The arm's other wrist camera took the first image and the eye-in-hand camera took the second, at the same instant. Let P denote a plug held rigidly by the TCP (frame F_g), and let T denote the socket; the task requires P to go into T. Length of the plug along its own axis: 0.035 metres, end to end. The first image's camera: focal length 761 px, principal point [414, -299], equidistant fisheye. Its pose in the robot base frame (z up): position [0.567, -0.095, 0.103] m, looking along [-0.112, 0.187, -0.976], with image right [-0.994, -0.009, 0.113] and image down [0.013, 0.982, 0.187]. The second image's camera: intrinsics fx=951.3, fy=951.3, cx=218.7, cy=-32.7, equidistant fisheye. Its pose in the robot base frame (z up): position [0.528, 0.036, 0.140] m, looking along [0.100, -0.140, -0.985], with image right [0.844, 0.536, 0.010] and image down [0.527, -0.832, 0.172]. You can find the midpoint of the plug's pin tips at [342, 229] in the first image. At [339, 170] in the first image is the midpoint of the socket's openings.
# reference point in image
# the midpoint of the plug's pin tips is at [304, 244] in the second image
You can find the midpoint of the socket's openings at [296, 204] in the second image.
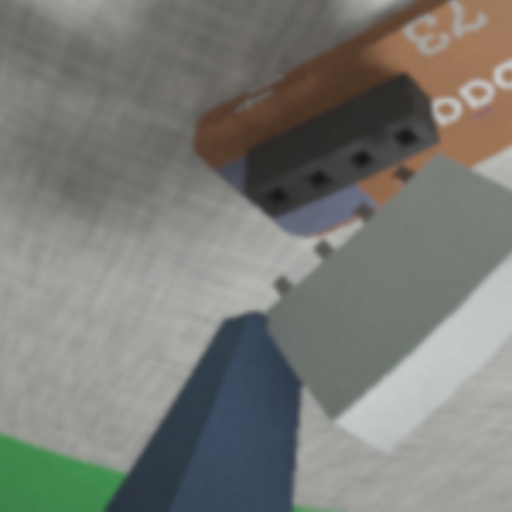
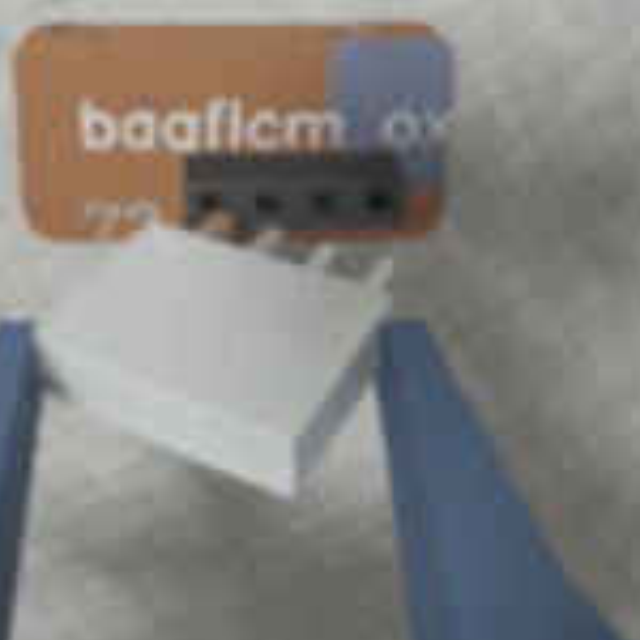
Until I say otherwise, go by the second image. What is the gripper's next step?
Tilt the plug's tail end 33° right and 3° toward the camera, pivoting on its leading end. Then guide it straight in.
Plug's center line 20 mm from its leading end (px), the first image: [405, 285]
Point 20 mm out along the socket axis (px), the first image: [345, 268]
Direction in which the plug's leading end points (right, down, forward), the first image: [-0.45, 0.25, 0.86]
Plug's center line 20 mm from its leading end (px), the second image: [225, 333]
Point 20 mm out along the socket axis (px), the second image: [309, 270]
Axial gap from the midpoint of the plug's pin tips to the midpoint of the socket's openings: 13 mm
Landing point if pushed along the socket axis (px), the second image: [295, 205]
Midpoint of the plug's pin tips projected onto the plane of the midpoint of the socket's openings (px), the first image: [339, 170]
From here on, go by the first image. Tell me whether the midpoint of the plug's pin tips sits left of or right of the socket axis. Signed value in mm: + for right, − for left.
0
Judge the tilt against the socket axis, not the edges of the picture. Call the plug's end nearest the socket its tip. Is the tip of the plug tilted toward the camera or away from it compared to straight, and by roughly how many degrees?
Away from the camera, 26°
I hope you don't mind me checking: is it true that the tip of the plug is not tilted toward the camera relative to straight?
Yes
